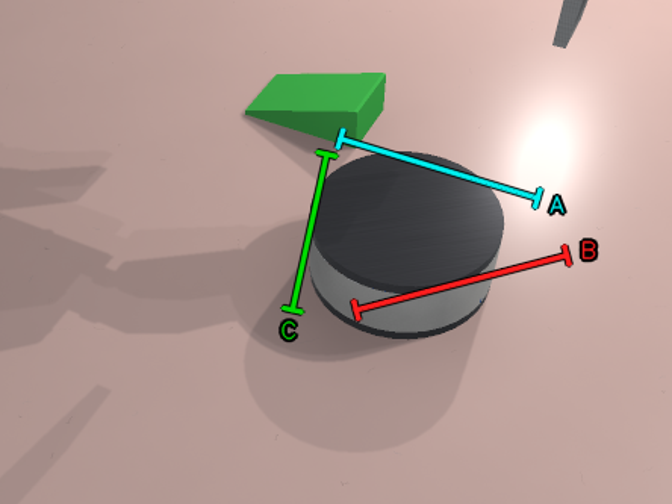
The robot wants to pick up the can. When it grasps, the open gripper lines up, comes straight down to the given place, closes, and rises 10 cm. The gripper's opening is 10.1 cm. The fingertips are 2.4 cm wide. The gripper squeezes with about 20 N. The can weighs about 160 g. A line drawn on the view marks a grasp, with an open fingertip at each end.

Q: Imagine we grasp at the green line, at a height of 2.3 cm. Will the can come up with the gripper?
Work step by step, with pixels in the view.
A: Open fingertips: (292, 309) and (326, 154)
Way in: clear.
The fingers overlap it by 1.2 cm from their tips.
They meet a corner or a slope.
That's too steep for friction to hold.
Answer: No.
